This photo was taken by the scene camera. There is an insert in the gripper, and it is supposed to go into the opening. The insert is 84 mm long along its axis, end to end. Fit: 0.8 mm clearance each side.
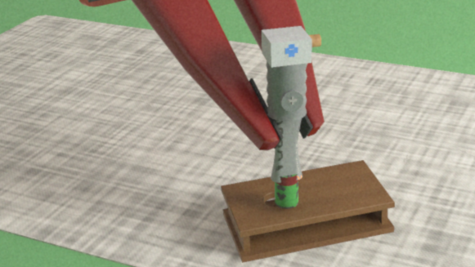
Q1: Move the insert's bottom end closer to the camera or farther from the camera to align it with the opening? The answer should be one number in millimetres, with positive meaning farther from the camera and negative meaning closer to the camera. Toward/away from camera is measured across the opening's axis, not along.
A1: 7.8
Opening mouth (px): (276, 199)
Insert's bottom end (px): (286, 202)
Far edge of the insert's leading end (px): (286, 196)
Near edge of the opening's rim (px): (276, 206)
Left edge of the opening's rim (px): (263, 199)
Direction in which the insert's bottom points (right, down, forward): [0.01, 0.89, 0.45]
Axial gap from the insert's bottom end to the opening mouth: 2.7 mm
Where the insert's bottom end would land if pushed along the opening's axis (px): (286, 207)
